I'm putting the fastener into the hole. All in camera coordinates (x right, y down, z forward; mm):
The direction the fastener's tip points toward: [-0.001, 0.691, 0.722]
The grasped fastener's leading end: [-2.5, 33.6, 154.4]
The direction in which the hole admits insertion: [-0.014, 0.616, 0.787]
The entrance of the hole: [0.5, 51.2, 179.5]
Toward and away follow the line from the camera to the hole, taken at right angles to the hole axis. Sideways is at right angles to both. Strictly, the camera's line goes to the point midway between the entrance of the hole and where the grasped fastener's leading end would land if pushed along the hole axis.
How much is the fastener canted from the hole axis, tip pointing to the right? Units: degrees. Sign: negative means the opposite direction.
0.8
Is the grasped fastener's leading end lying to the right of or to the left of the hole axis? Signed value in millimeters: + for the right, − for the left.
-3.4
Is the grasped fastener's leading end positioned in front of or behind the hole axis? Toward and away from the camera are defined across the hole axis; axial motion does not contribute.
in front
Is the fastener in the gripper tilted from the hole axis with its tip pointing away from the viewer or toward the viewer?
toward
